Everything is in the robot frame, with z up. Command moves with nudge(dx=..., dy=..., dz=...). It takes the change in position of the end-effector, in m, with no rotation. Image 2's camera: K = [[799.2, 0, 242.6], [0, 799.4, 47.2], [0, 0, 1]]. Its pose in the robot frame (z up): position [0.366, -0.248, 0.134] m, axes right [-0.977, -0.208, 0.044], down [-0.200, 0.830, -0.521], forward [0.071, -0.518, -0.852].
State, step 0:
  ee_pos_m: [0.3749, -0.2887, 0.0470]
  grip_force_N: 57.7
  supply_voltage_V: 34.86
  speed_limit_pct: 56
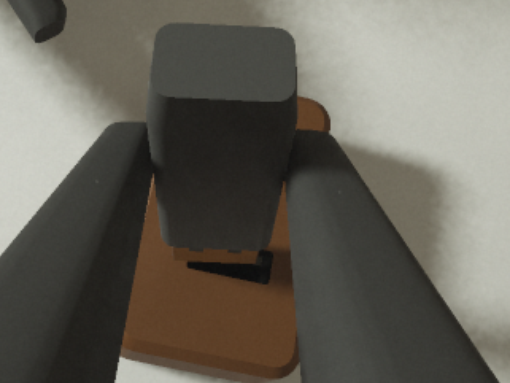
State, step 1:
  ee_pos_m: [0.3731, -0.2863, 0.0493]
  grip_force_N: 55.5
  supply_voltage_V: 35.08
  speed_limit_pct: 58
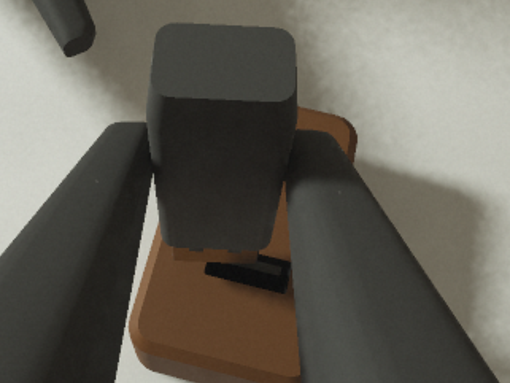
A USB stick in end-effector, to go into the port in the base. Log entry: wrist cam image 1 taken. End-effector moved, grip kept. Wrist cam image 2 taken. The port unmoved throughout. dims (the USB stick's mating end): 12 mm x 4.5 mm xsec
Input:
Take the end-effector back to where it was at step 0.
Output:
nudge(dx=0.0018, dy=-0.0024, dz=-0.0023)
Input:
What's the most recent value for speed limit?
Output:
58%
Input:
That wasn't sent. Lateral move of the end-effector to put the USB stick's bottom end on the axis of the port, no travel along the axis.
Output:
nudge(dx=-0.0052, dy=0.0007, dz=0.0000)
